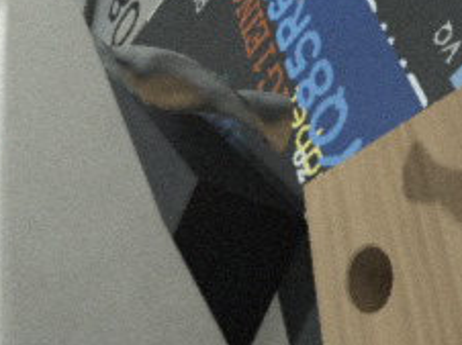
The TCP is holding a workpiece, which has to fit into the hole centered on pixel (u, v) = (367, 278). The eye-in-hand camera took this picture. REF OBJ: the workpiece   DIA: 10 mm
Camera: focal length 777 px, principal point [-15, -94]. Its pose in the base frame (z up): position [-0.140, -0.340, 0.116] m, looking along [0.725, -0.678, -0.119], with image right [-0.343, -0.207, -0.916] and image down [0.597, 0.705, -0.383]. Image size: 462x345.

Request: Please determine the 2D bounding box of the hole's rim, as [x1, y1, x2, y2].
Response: [346, 245, 391, 312]
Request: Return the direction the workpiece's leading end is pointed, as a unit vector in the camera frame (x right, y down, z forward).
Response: [0.89, 0.36, 0.26]
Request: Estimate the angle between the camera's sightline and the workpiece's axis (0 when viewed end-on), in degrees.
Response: 50 degrees
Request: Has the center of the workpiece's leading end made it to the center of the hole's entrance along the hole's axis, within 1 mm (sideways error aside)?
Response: No
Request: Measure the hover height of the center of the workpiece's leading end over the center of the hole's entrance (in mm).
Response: 19 mm
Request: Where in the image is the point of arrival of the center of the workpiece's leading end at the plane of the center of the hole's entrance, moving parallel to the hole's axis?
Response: [376, 160]
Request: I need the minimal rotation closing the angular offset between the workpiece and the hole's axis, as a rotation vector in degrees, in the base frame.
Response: [6, 6, 0]
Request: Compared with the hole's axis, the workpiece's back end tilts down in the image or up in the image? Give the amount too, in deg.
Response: Down, 2 degrees
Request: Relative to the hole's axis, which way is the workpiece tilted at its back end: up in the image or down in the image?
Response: Down
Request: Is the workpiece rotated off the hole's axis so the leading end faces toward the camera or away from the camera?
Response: Away
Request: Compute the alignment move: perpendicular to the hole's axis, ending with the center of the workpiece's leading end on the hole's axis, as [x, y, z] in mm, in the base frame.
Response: [5.5, 18.5, 0.0]
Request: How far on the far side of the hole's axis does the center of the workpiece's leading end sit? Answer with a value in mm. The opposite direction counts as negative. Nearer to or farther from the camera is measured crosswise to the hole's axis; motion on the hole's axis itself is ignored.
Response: 5
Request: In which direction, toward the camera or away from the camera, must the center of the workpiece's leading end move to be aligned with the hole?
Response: Toward
